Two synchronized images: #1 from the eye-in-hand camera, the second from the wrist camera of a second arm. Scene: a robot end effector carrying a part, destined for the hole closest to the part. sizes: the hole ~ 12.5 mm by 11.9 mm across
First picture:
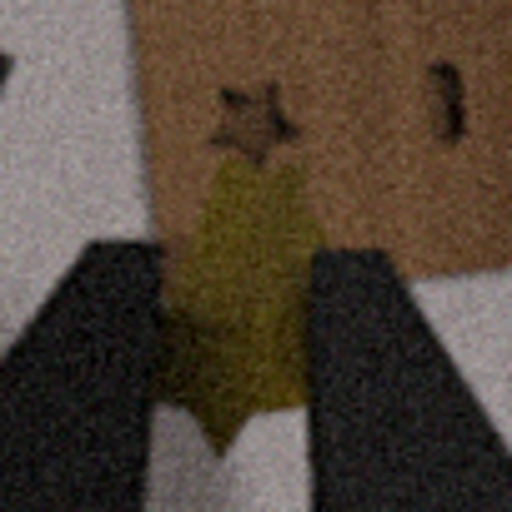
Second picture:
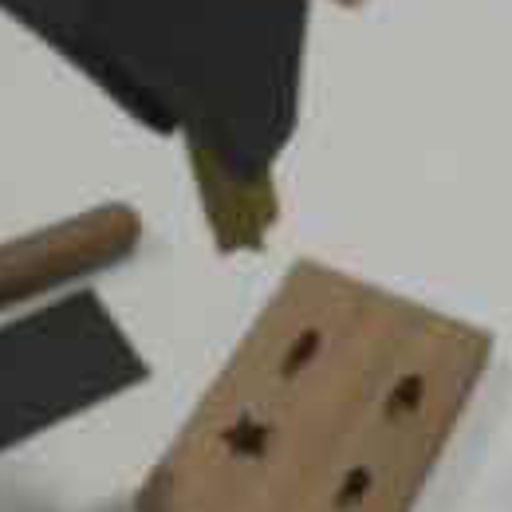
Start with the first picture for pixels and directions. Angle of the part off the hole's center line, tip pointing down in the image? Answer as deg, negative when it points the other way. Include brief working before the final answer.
Tip at (264, 212)
30 mm back along its center line: (233, 329)
If it were straight, that would be at (267, 278)
The difference has a component of 51.3 px down in the image
At about 13.96 px/mm, that's 51.3 / 13.96 = 3.7 mm
Its back end leans asin(3.7 / 30) = 7° that way, so its tip points up in the image
So: -7
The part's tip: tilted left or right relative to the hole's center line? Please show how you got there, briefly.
Tip at (264, 212)
30 mm back along its center line: (233, 329)
If it were straight, that would be at (267, 278)
The difference has a component of 33.6 px left
At about 14.25 px/mm, that's 33.6 / 14.25 = 2.4 mm
Its back end leans asin(2.4 / 30) = 5° that way, so its tip points right
So: right
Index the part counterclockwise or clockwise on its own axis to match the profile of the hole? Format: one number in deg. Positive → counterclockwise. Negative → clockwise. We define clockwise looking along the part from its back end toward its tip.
9
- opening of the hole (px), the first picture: (252, 124)
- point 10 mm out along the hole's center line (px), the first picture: (253, 133)
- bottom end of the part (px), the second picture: (243, 230)
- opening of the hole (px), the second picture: (246, 438)
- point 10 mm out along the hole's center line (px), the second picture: (245, 411)
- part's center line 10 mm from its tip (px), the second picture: (233, 189)
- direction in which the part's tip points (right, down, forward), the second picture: [0.16, 0.58, 0.80]
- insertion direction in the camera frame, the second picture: [0.02, 0.63, 0.78]
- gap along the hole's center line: 63.6 mm
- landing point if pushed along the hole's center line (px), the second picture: (247, 443)
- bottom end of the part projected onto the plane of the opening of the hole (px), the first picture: (260, 130)
